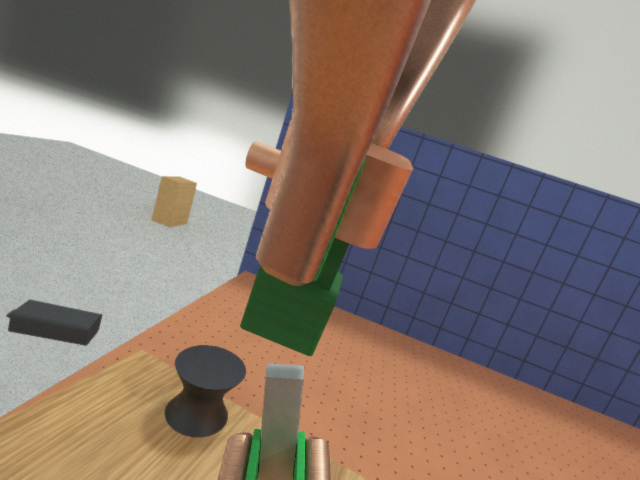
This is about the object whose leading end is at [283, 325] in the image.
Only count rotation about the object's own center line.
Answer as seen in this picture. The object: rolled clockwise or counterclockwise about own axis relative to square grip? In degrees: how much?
Counterclockwise, 8 degrees
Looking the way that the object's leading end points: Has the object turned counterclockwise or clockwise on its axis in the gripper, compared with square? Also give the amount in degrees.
Counterclockwise, 8 degrees
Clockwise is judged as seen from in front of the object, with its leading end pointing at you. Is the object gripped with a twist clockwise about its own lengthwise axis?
Yes
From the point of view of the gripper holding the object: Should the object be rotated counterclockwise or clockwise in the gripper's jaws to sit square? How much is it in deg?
Clockwise, 8 degrees
